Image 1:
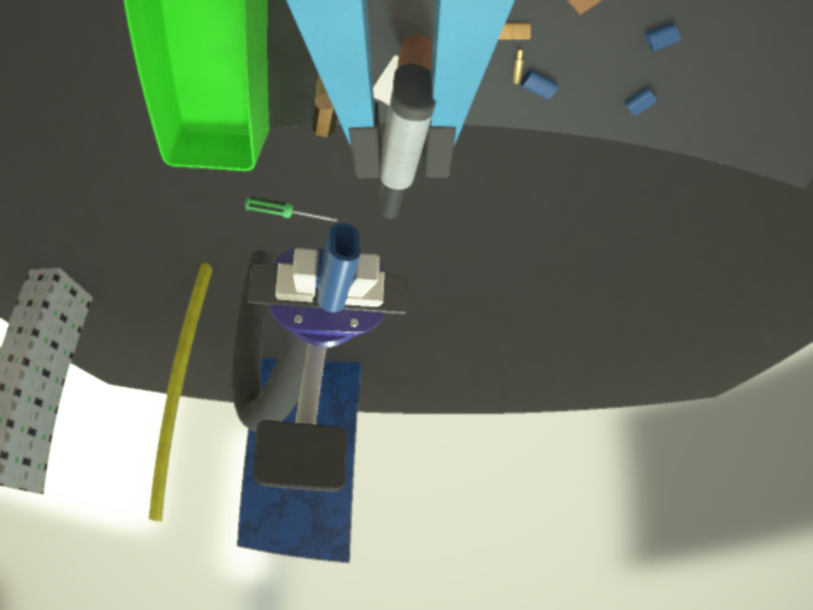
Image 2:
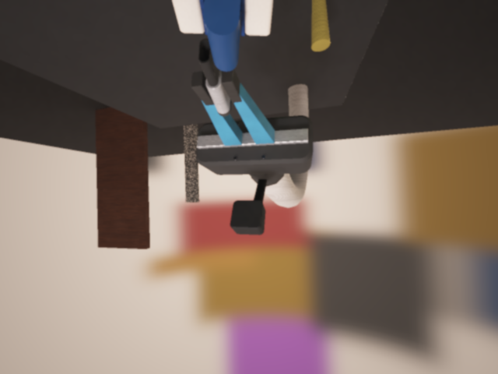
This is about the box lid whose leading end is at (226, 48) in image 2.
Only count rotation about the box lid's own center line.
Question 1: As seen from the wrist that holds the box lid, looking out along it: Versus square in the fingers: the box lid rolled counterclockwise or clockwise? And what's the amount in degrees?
2.6 deg clockwise
